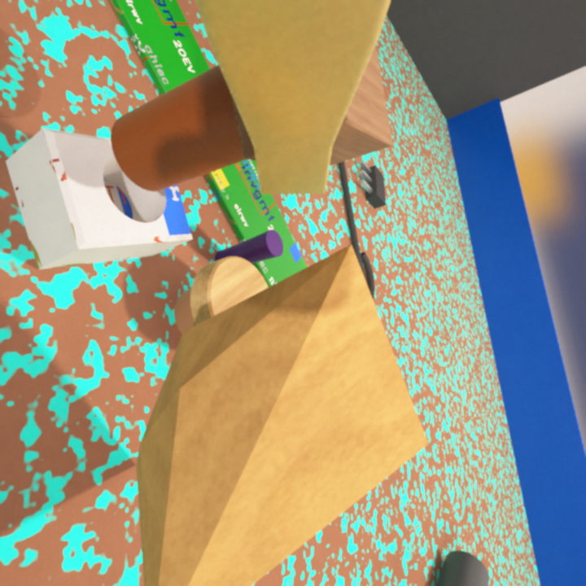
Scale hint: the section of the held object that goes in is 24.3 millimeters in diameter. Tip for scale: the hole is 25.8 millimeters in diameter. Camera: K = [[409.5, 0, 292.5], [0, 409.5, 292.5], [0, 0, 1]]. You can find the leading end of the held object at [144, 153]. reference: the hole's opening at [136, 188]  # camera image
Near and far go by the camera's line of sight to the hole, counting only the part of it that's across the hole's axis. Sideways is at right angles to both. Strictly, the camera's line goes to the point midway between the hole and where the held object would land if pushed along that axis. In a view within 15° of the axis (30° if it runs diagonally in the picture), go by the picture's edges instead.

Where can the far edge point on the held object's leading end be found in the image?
[166, 141]

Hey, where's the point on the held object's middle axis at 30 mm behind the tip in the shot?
[216, 121]

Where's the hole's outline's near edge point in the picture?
[113, 203]

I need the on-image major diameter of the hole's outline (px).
77 px

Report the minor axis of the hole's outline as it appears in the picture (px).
53 px

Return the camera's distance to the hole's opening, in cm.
16.3 cm

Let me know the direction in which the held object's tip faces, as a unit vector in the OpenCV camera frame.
[-0.86, 0.13, 0.50]

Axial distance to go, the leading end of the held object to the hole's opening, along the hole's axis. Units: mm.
18 mm

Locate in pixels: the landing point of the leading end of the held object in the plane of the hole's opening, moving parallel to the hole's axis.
[112, 174]

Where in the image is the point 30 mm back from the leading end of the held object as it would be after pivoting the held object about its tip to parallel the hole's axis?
[210, 111]

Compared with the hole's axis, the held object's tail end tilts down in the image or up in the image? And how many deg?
Down, 6 degrees

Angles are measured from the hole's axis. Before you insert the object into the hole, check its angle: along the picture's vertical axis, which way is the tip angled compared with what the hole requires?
Up

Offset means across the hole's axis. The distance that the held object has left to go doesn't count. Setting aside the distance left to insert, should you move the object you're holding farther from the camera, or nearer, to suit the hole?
Farther
